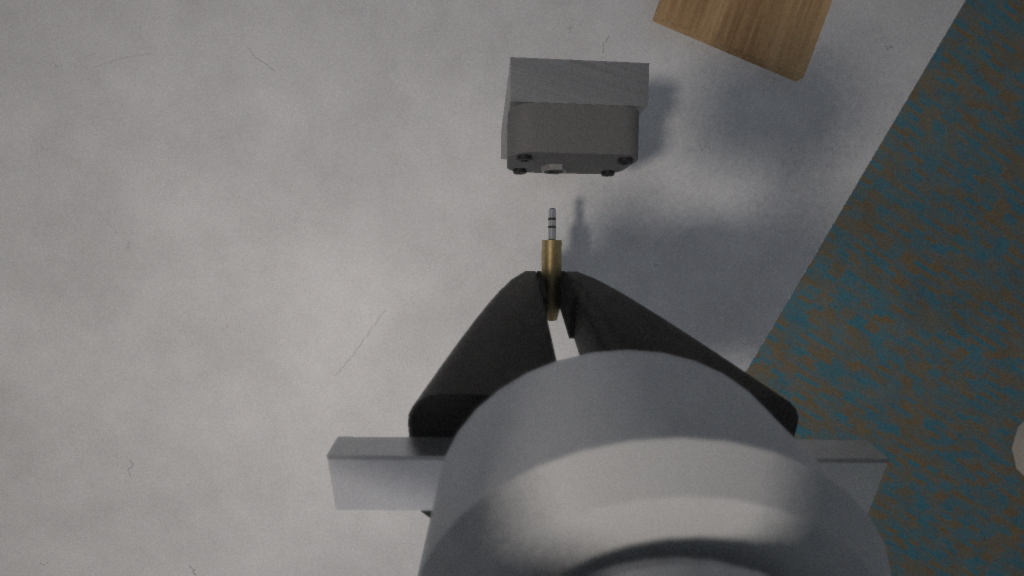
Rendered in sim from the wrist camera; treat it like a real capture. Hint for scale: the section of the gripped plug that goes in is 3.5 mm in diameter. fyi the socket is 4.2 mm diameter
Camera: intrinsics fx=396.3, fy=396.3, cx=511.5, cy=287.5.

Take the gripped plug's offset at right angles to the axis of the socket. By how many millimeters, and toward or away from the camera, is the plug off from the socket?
15 mm away from the camera.
